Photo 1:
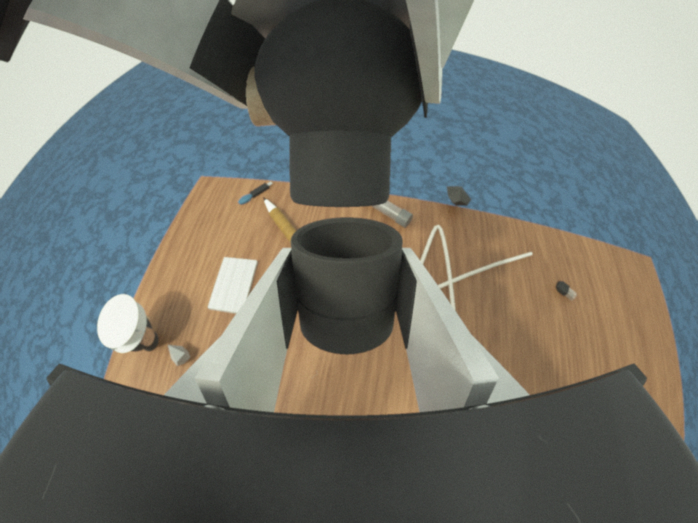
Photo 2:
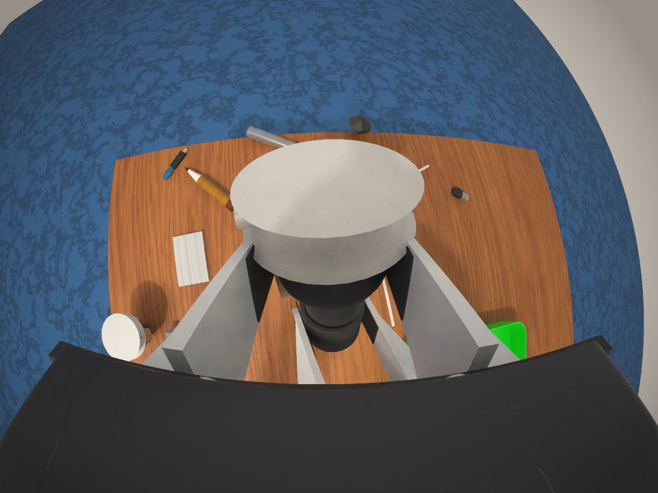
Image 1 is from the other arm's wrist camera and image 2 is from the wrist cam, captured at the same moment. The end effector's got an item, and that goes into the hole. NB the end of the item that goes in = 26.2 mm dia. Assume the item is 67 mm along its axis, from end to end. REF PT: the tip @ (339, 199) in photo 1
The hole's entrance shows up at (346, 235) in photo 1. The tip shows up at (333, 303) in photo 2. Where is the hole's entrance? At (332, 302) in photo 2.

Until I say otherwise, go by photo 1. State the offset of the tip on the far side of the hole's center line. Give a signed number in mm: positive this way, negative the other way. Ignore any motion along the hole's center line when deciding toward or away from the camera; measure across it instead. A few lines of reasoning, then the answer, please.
Photo 1: tip at (339, 199), hole at (346, 235)
Photo 2: tip at (333, 303), hole at (332, 302)
Let g be the gap along the axis, d the offset away from photo 1's camera, and s the offset to the right in photo 1
s ≈ -2.0 mm
In photo 1 it looks 9.5 mm out along the axis: 0.92 g + 0.39 d = 9.5
In photo 2 it looks -0.4 mm out along the axis: 0.45 g + 0.83 d + 0.32 s = -0.4
Solving: g = 13.2 mm, d = -6.9 mm
Answer: -6.9
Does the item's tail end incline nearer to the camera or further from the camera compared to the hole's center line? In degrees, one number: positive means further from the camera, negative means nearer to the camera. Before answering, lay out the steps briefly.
If it were straight, the item would be seen about 74° from end-on
It's seen about 82° from end-on
Its tail end leans 82 - 74 = 8° further from the camera, so its tip points nearer to the camera
Answer: 8
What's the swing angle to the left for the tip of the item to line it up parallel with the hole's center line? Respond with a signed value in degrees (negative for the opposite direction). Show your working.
Tip at (339, 199)
50 mm back along its center line: (342, 22)
If it were straight, that would be at (339, 12)
The difference has a component of 2.9 px to the right
At about 3.94 px/mm, that's 2.9 / 3.94 = 0.7 mm
Its tail end leans asin(0.7 / 50) = 1° that way, so its tip points to the left
Answer: -1
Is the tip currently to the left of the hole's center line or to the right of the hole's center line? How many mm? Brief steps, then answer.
Tip at (339, 199), hole at (346, 235)
Gap along the axis ≈ 13.3 mm
Pushed straight in, it lands at (340, 245)
Its miss has a component of 6.6 px to the left
Scale that way ≈ 3.4 px/mm
Offset = 6.6 / 3.4 = 1.9 mm
Answer: Left, 1.9 mm
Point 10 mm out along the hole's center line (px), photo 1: (346, 204)
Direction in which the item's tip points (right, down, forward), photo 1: [-0.01, 0.94, 0.34]
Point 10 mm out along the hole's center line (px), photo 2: (332, 293)
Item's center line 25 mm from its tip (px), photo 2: (331, 267)
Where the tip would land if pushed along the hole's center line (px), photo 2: (333, 315)
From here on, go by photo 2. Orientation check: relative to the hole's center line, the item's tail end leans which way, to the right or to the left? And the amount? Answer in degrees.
Left, 2°
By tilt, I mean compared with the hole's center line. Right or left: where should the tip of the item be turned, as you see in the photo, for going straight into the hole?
left
